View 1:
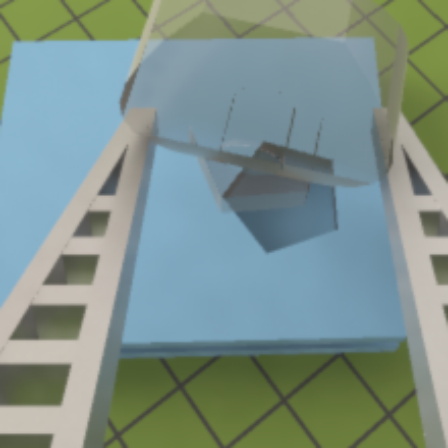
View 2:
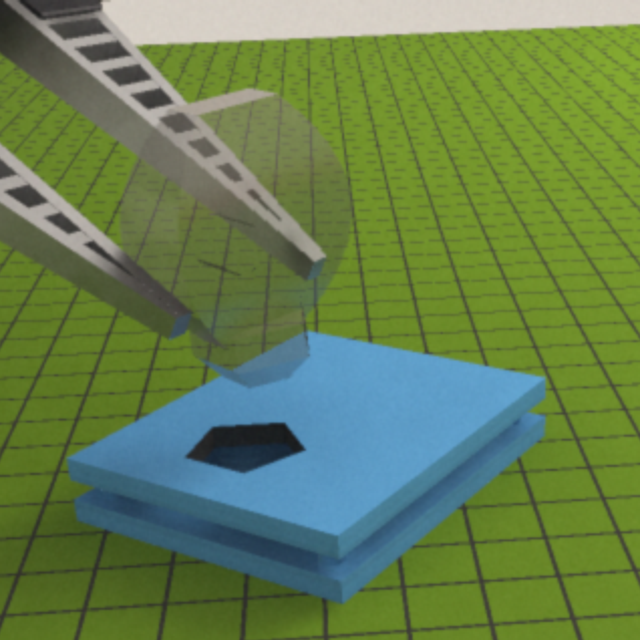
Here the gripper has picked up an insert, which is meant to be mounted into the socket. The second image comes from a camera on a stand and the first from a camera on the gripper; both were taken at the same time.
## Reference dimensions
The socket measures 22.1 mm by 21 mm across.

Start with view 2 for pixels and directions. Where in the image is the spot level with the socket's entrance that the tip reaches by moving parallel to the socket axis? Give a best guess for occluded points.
(265, 433)
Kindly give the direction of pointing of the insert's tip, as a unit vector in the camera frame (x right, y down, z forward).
[0.05, 0.87, 0.50]
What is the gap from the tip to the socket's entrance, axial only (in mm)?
12.3 mm
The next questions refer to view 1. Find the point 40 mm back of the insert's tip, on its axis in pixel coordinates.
(273, 43)
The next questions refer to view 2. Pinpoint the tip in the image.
(259, 373)
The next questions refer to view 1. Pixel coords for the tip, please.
(254, 169)
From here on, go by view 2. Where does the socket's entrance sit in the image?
(246, 445)
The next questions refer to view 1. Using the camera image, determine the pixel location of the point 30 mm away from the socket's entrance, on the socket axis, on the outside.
(292, 122)
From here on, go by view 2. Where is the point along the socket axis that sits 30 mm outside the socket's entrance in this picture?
(230, 289)
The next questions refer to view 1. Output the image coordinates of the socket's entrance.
(284, 194)
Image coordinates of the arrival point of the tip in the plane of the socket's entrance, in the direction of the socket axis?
(254, 195)
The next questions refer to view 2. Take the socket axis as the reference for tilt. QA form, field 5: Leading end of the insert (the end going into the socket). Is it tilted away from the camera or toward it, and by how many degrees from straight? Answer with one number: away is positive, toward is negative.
2.4°
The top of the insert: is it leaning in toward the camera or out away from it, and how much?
In toward the camera, 2.4 degrees
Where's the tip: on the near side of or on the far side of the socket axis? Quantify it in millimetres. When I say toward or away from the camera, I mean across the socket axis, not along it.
far side, 4.3 mm
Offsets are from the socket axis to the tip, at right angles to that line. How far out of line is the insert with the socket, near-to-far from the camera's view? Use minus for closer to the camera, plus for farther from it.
+4.3 mm
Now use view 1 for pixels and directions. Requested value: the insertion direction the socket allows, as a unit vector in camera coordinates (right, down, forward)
[-0.02, 0.49, 0.87]
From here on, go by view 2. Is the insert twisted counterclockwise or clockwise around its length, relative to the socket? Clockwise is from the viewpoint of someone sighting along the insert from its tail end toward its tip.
clockwise
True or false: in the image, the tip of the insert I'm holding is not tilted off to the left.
True
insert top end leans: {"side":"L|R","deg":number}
{"side":"L","deg":1.7}
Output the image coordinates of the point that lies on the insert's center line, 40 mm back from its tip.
(231, 156)
